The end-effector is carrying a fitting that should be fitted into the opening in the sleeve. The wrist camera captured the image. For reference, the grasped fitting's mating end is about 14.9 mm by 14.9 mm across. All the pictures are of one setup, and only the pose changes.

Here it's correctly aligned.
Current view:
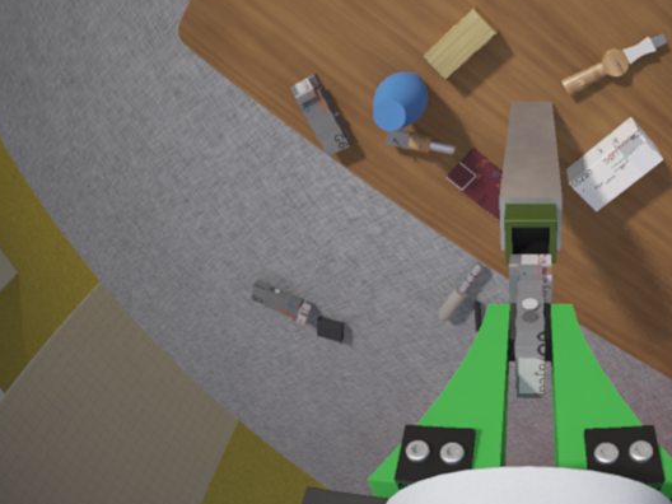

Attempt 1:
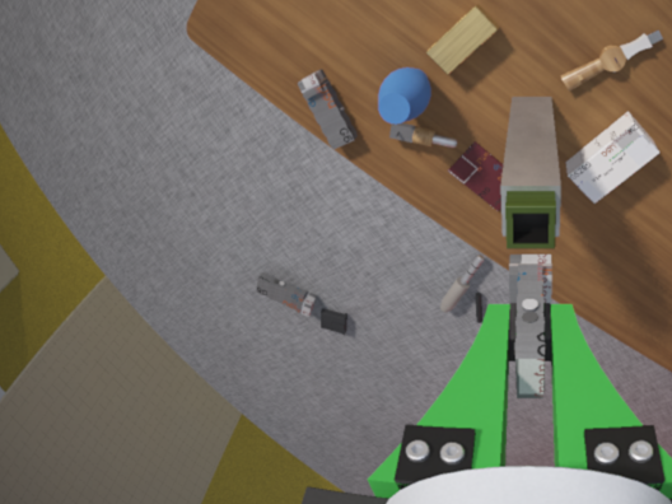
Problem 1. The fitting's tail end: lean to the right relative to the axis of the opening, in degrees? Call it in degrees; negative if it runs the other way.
0
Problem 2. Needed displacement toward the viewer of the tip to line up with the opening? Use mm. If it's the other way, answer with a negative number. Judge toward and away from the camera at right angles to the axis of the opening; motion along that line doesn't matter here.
0.0
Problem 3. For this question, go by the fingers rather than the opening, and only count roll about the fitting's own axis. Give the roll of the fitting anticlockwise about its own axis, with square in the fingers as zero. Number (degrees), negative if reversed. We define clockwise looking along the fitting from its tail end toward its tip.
0
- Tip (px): [530, 269]

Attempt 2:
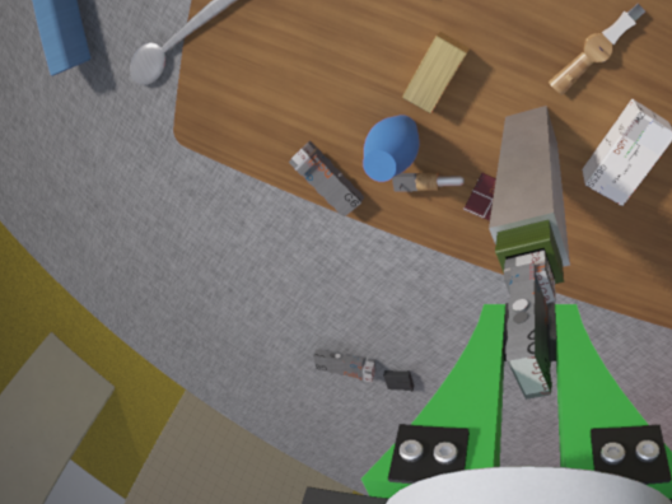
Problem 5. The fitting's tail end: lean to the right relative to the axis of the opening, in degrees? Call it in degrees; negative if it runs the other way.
0
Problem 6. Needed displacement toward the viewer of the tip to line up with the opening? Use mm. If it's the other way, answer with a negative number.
0.0
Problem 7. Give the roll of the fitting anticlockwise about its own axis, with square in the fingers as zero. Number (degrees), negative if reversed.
16
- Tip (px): [530, 270]

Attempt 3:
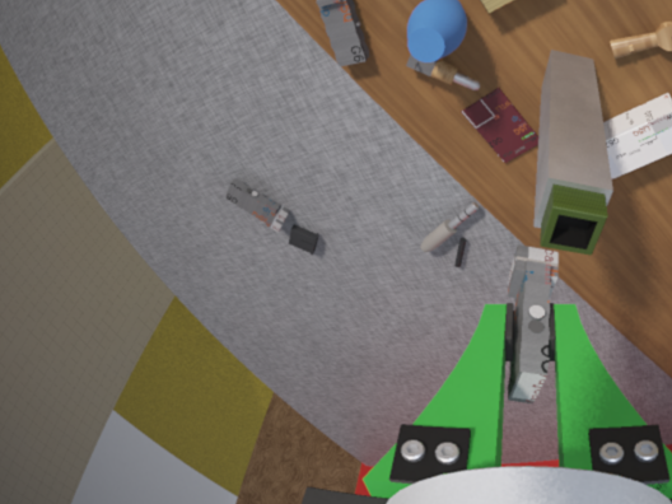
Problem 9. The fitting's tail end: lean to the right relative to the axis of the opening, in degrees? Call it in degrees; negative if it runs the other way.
0
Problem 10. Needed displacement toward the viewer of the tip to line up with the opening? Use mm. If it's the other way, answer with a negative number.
3.8
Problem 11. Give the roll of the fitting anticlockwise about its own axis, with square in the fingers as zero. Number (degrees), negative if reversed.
-13
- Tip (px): [533, 261]

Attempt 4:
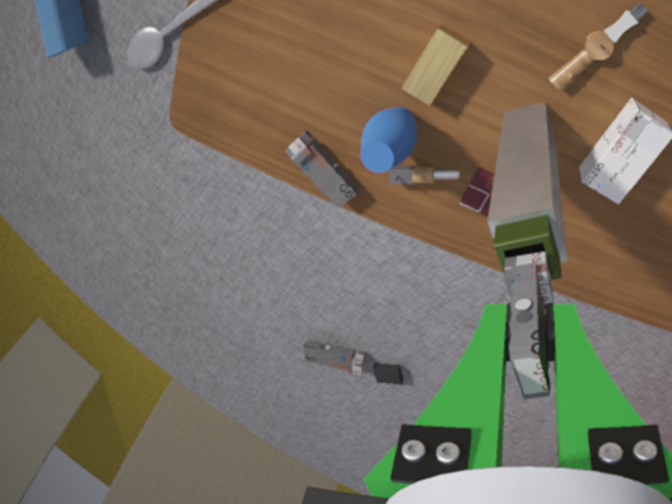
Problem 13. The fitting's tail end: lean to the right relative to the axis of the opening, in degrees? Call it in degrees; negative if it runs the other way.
1
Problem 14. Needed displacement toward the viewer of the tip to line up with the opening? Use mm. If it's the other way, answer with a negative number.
1.9
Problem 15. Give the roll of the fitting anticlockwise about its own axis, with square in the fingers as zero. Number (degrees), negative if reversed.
11
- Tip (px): [529, 270]

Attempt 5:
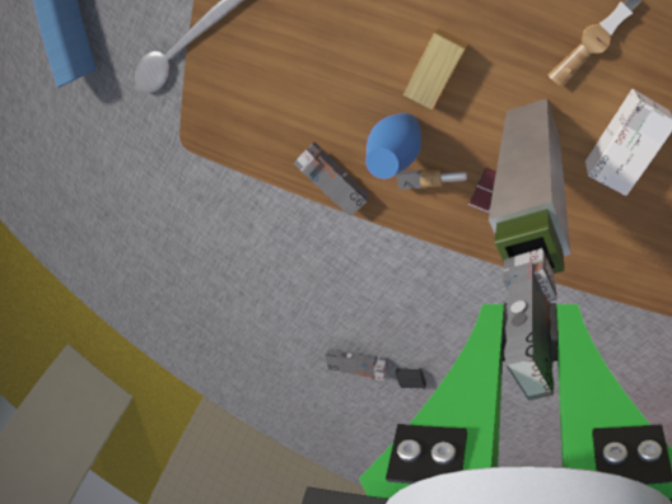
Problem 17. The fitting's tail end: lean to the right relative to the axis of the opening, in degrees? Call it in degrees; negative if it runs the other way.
1
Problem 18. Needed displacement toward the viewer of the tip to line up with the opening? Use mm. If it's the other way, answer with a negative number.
2.1
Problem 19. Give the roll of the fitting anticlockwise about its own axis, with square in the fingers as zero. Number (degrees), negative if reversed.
20
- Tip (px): [530, 268]

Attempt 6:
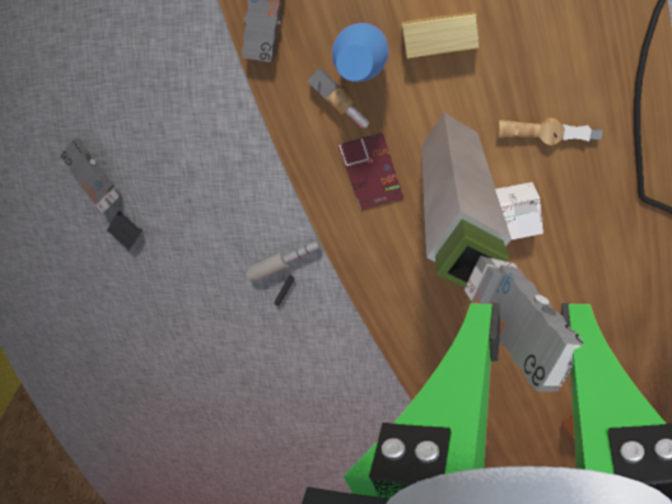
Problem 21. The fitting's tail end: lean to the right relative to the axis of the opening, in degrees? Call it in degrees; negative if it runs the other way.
15
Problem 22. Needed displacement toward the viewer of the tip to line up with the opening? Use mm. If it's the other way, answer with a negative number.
-4.8
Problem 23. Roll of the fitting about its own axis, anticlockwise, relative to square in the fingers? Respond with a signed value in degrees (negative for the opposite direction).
-29
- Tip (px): [488, 275]

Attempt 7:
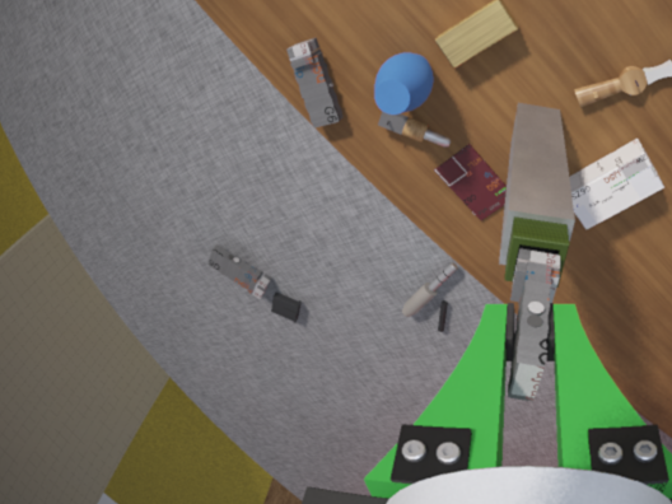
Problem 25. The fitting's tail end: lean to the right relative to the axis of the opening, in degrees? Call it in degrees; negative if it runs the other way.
-4
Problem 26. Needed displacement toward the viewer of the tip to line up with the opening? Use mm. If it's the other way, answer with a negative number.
-0.1
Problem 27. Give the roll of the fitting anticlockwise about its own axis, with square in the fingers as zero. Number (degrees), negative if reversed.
-10
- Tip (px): [536, 266]
